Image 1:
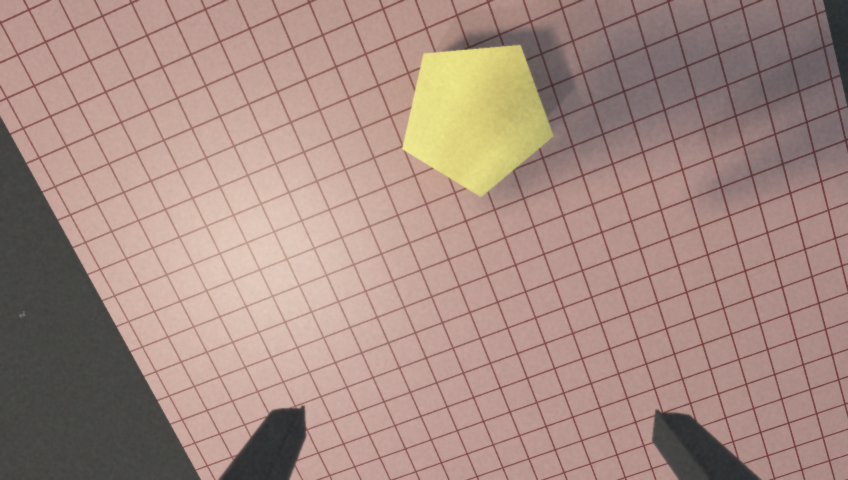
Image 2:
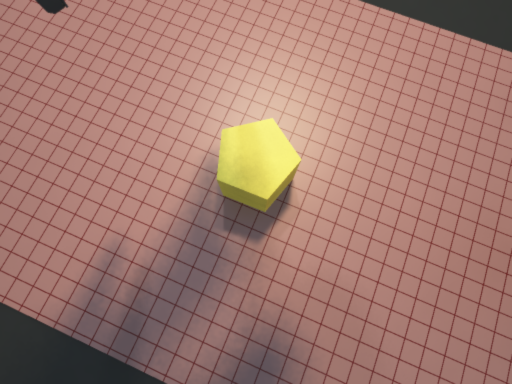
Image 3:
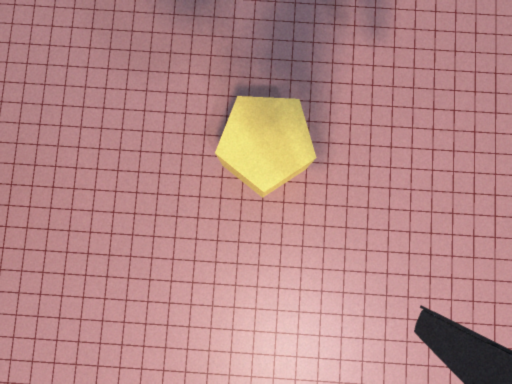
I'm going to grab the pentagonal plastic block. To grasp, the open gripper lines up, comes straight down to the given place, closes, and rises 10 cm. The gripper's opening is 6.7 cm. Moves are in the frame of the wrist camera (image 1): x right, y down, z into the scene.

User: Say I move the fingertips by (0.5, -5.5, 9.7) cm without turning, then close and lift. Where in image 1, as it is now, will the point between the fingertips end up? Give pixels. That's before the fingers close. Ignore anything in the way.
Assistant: (465, 187)

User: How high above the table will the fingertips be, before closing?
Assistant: 1.1 cm

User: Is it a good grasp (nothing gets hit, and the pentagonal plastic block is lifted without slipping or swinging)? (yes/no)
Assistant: no

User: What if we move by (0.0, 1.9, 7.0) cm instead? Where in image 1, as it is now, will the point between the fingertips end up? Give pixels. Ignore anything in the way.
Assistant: (457, 409)
